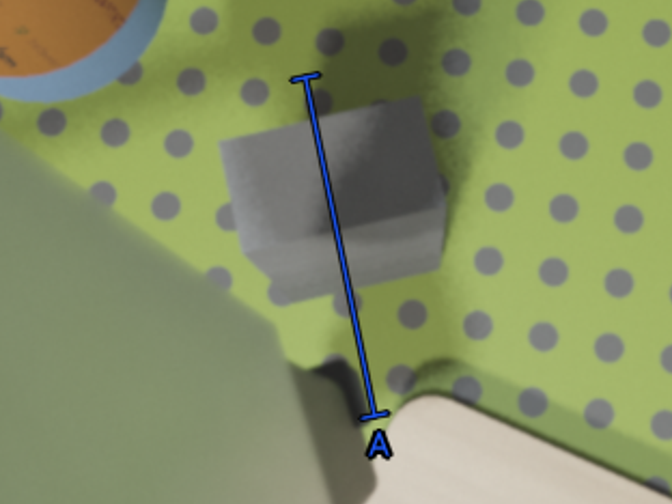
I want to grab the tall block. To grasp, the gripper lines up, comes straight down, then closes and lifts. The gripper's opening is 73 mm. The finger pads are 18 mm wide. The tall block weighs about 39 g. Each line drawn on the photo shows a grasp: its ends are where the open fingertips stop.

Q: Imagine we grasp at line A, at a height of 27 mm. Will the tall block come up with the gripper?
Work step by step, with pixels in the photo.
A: Open fingertips: (305, 77) and (374, 415)
Way in: clear.
The fingers overlap it by 33 mm from their tips.
Width at the pads: 19 mm
Once gripped, the pads press on it head-on.
Weight: about 39 g
Center of mass: (346, 216), 3 mm horizontally from the middle of where it's gripped
The pads can hold that.
Answer: Yes.
